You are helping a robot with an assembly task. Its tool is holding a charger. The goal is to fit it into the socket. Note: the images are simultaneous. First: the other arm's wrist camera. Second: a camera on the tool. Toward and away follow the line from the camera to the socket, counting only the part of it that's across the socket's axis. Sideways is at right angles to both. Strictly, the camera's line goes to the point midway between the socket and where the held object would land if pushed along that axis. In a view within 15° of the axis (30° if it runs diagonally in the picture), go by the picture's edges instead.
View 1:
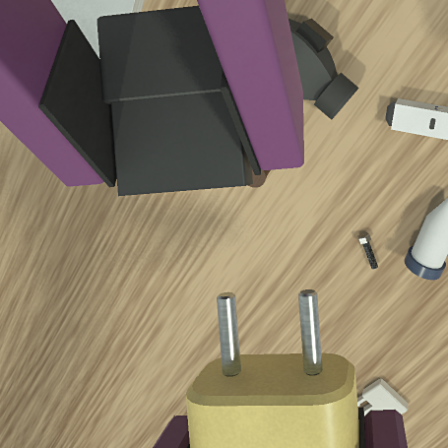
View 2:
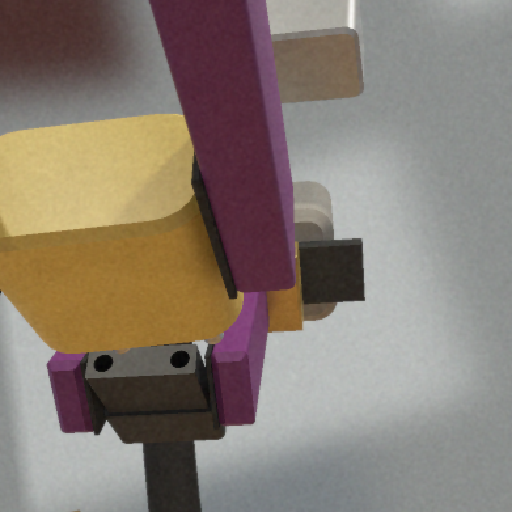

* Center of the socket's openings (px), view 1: [187, 189]
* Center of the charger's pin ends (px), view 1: [266, 292]
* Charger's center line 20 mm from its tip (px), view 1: [272, 379]
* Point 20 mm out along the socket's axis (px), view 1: [194, 284]
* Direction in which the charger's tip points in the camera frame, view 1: [-0.07, -1.00, -0.02]
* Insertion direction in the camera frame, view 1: [-0.08, -1.00, 0.02]
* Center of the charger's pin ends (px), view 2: [168, 340]
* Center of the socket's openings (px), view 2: [141, 361]
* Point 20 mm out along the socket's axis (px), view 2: [118, 317]
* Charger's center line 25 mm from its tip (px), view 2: [133, 274]
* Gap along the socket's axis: 25.2 mm
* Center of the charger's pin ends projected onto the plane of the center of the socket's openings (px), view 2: [192, 395]
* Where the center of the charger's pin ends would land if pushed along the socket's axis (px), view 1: [257, 182]
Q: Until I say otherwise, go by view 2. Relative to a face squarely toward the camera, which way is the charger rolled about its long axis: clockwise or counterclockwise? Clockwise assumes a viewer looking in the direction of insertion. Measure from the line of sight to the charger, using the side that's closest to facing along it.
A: Clockwise
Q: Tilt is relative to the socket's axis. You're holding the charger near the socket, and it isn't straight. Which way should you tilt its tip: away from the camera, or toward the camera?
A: toward
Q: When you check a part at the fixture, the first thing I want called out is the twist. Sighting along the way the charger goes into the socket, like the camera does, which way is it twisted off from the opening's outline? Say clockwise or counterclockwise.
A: counterclockwise
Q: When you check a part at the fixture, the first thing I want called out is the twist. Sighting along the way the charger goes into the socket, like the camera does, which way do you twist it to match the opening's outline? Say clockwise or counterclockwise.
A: clockwise
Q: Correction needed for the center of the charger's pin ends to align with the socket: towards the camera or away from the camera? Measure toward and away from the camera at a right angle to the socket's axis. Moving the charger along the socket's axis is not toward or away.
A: Away
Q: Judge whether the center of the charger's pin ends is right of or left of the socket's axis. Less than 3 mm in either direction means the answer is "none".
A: Right
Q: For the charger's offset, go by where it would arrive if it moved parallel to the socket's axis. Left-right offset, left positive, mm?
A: -7.1 mm
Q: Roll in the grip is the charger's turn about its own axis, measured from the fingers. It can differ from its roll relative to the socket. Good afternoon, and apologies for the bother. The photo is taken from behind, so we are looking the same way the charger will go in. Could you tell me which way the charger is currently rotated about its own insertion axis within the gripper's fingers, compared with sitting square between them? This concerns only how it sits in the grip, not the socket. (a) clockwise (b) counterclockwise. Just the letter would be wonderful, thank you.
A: b
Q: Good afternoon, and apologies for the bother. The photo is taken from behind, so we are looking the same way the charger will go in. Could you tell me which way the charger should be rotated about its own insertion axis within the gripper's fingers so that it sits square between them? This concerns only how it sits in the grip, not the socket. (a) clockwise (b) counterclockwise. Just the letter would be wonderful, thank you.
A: a
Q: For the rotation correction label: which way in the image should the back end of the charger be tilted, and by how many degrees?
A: Right, 2°
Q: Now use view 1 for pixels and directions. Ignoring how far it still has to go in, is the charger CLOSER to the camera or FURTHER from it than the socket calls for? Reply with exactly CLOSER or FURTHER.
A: FURTHER
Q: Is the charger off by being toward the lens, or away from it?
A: Away from the lens, 6.1 mm.
